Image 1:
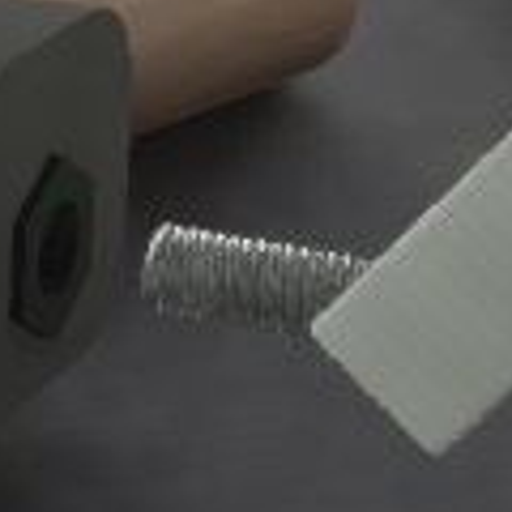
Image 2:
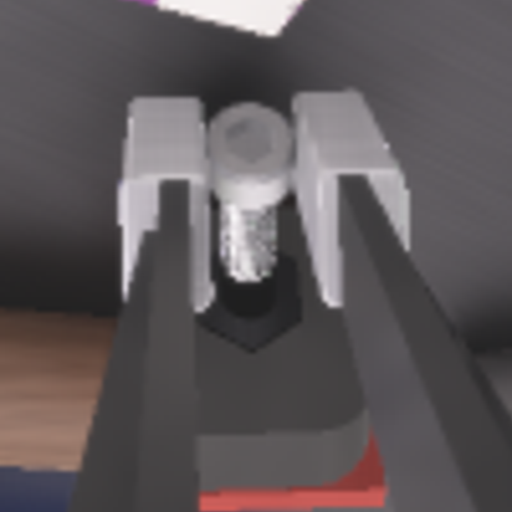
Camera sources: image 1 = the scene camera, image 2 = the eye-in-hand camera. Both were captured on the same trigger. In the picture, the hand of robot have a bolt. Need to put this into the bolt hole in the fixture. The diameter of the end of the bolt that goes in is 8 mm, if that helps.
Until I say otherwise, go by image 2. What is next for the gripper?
It's lined up and straight, so slide it straight in.
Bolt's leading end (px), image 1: (158, 266)
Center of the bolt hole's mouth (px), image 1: (59, 249)
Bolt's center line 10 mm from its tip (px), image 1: (264, 286)
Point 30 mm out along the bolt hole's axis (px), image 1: (380, 307)
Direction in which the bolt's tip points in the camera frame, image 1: [-0.87, -0.18, 0.46]
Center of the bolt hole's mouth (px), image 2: (248, 289)
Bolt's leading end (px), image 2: (247, 256)
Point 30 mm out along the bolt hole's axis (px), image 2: (251, 178)
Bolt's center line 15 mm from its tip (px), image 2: (248, 200)
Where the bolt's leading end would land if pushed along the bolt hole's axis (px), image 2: (247, 289)
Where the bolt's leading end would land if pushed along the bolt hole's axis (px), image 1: (60, 248)
